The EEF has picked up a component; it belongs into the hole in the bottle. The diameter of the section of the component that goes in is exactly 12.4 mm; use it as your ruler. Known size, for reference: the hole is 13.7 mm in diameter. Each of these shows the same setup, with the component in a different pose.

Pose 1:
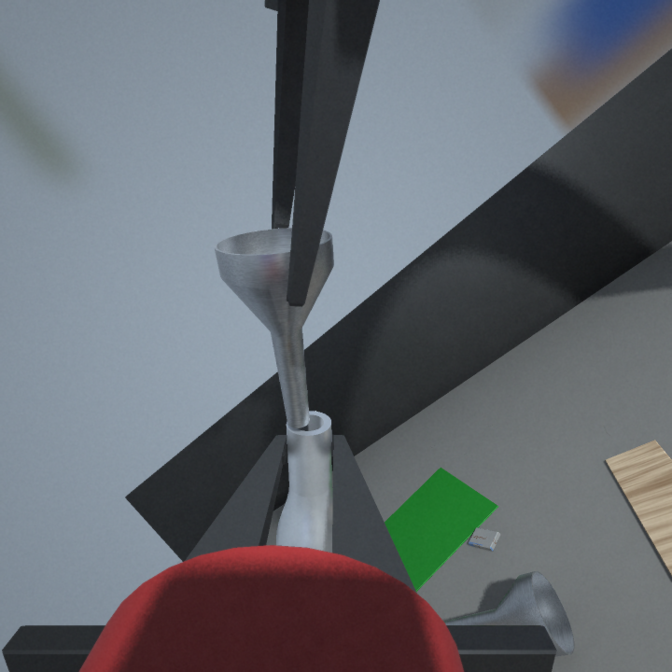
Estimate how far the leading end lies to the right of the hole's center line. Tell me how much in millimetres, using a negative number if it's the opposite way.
-5
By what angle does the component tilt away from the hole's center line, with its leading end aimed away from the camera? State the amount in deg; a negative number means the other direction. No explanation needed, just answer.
8
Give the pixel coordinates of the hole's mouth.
(308, 422)

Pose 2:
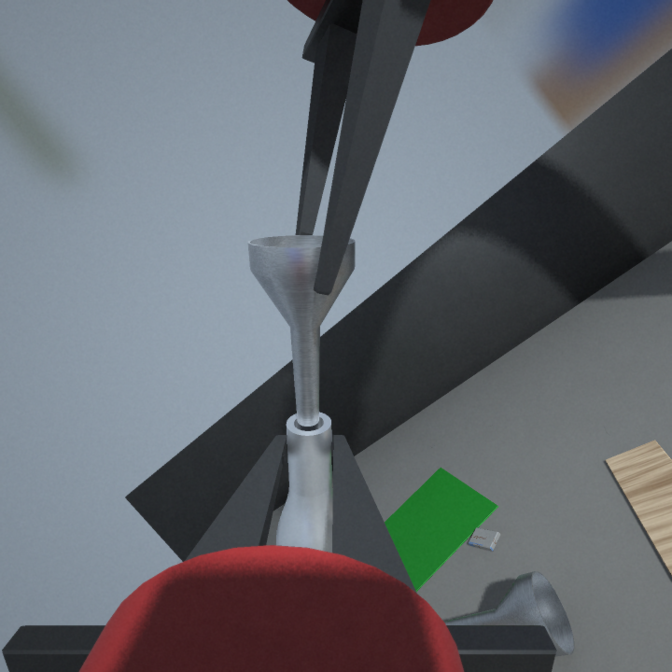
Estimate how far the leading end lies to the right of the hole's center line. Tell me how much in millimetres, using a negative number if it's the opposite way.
0
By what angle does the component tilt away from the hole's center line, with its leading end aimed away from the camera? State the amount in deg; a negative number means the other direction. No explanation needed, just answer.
2
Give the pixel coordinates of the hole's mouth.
(308, 422)

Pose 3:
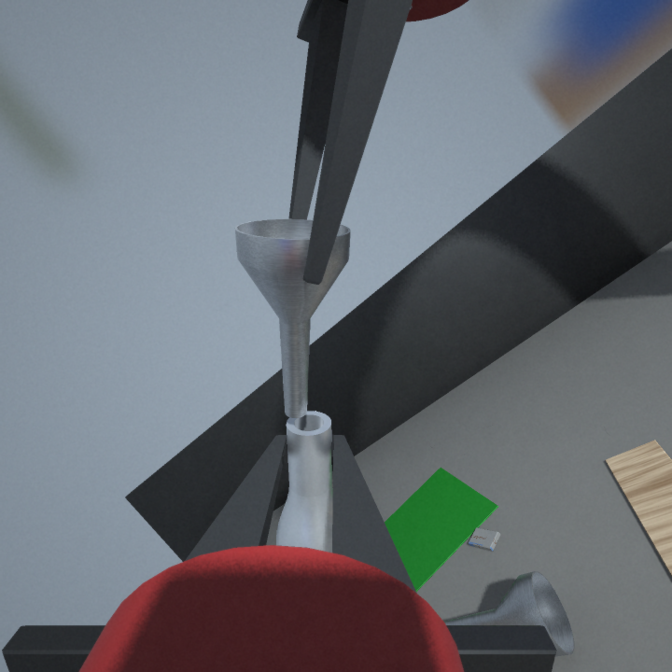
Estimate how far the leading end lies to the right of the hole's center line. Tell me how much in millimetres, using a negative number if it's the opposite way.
-6
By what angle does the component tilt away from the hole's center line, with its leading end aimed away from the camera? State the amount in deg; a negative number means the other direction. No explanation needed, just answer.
7
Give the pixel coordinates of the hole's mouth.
(308, 422)
